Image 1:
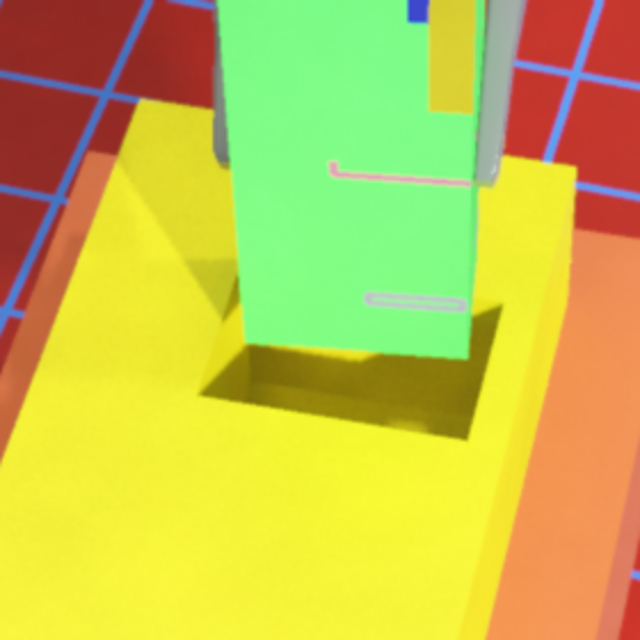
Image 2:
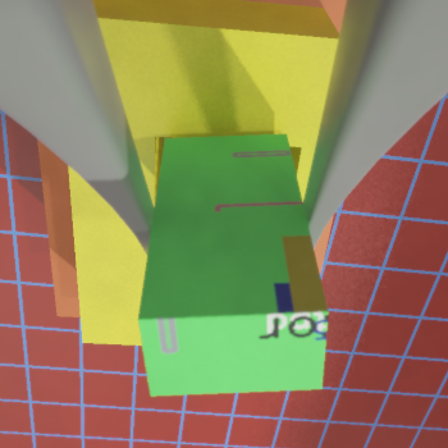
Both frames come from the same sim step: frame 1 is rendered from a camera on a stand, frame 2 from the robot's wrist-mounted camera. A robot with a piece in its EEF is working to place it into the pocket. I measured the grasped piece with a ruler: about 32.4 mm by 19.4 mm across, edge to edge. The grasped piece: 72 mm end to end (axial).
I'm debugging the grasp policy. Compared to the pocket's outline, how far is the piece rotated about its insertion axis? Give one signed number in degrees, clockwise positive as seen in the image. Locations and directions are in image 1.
-6.8°
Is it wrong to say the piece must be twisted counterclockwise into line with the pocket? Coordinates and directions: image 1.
Yes
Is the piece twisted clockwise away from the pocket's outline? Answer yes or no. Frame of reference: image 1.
No
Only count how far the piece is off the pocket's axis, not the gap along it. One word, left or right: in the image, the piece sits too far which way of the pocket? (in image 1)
right
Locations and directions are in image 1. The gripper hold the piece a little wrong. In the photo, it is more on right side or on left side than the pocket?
Right side
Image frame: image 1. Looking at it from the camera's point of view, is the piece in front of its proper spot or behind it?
behind
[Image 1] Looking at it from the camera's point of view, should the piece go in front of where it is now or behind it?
front
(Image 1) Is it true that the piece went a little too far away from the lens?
Yes
